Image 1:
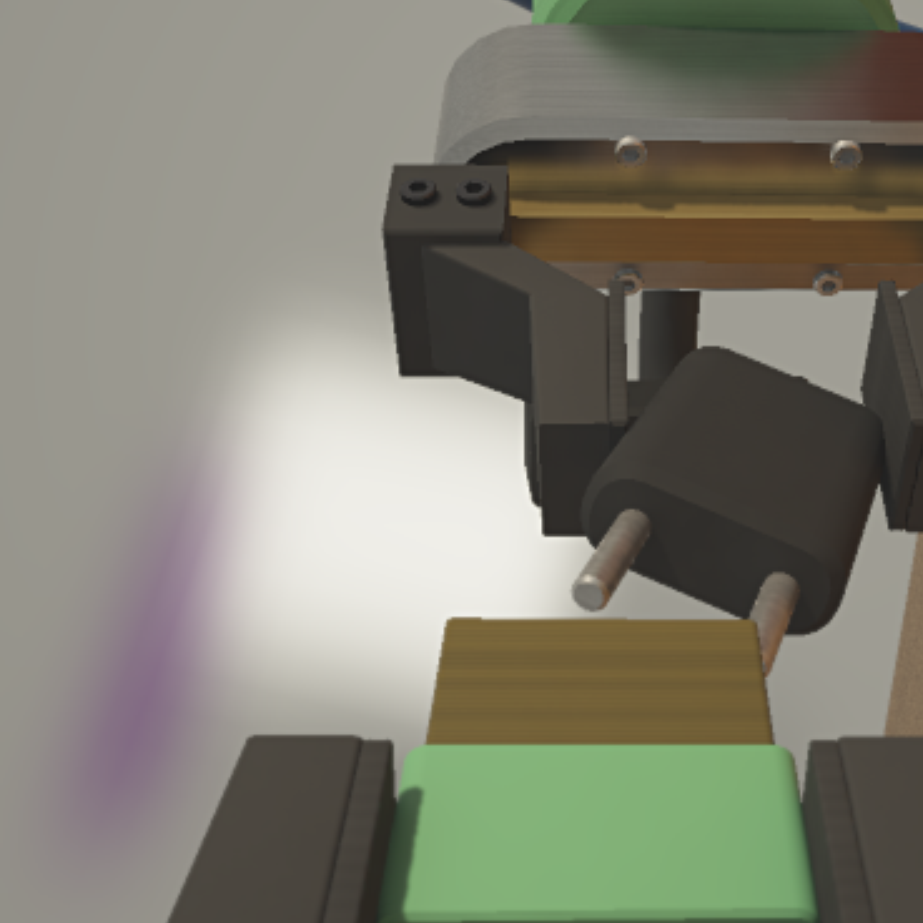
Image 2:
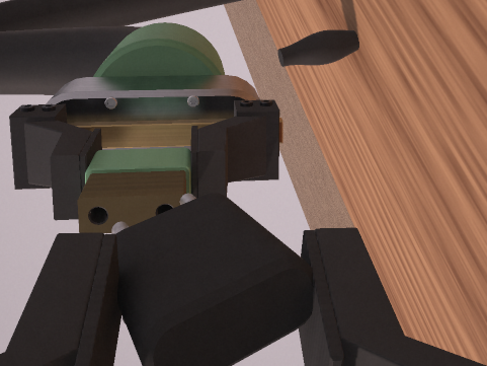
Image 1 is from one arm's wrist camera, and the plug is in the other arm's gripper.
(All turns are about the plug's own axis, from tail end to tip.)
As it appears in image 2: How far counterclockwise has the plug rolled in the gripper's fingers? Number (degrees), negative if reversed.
17
